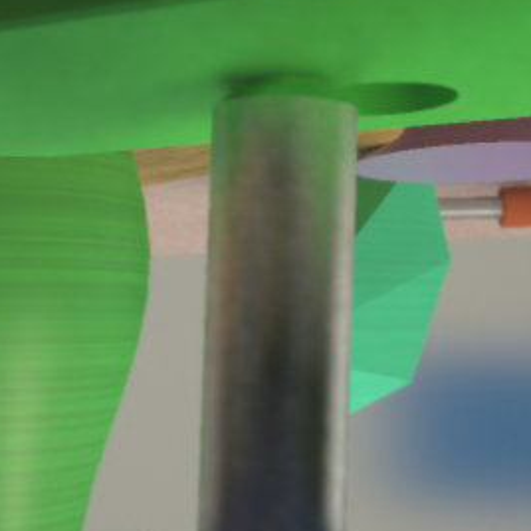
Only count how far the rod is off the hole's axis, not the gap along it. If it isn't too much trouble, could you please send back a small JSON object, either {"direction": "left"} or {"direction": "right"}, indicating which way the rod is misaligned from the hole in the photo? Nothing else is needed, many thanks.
{"direction": "left"}

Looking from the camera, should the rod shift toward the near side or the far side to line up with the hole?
Far side

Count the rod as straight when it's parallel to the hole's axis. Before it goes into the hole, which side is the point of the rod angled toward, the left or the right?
It's angled toward the right.

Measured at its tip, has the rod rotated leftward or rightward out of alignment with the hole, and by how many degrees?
Rightward, 3°

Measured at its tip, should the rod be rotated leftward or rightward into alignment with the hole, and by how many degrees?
Leftward, 3°
